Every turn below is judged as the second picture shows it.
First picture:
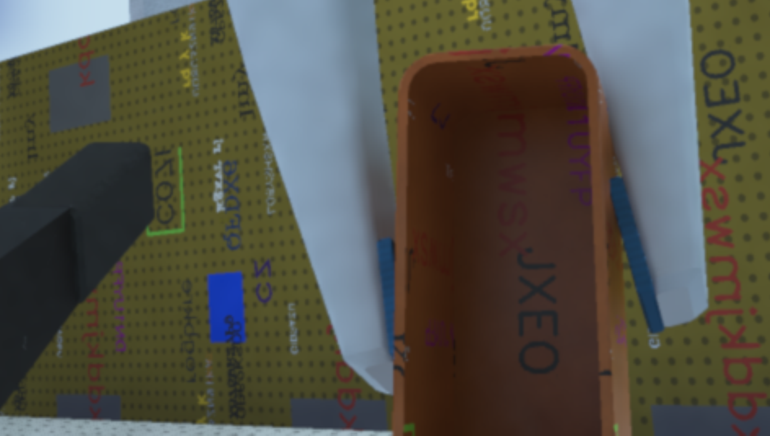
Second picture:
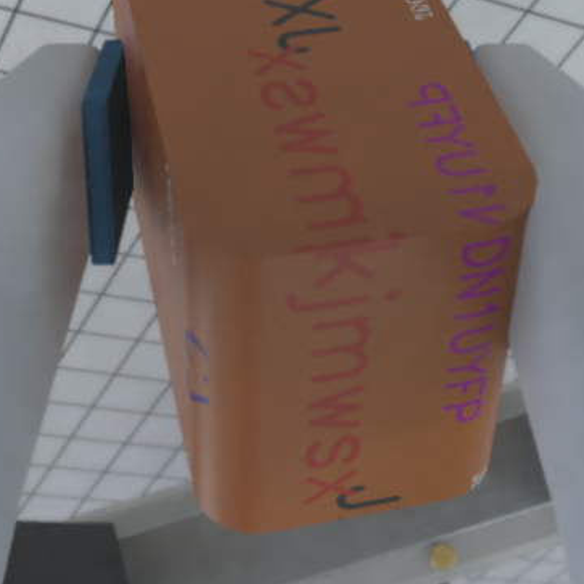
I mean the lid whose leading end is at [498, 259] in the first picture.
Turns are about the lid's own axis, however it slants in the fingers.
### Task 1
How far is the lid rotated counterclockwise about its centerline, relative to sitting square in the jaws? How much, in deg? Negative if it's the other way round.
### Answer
13
